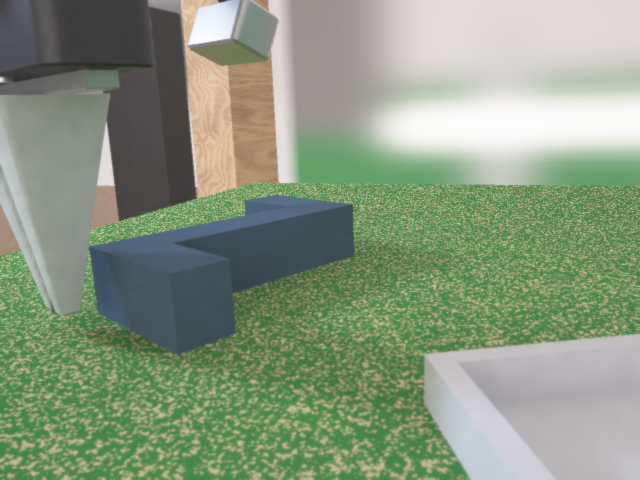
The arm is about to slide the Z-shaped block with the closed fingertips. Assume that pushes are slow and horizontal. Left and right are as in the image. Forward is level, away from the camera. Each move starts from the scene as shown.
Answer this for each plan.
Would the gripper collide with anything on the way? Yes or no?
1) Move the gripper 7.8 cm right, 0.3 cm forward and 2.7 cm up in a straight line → Yes
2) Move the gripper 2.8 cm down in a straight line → Yes
